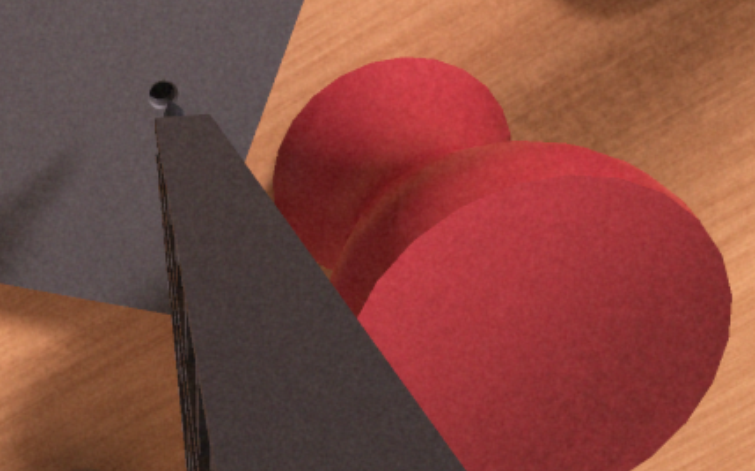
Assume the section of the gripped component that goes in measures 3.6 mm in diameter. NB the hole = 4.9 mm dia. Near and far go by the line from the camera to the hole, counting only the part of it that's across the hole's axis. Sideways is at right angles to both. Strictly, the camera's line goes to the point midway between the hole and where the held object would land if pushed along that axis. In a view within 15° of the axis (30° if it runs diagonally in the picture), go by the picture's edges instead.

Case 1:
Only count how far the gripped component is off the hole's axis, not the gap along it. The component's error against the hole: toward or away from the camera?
Toward
